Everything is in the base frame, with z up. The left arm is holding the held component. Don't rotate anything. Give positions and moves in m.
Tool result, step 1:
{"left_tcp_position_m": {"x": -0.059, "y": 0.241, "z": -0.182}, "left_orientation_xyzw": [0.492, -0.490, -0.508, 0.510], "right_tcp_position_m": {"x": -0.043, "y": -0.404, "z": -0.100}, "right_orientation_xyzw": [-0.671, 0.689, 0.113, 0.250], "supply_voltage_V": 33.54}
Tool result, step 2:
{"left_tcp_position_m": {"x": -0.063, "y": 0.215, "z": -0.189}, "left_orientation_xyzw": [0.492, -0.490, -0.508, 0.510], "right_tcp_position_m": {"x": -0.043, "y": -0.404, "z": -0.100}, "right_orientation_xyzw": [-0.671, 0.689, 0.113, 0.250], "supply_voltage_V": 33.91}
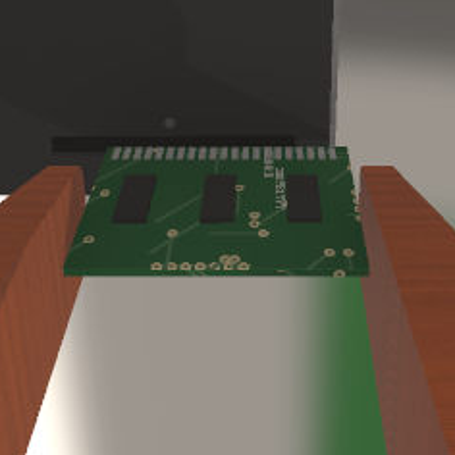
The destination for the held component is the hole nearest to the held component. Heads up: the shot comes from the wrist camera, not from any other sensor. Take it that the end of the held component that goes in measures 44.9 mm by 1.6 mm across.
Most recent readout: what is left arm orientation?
[0.492, -0.490, -0.508, 0.510]
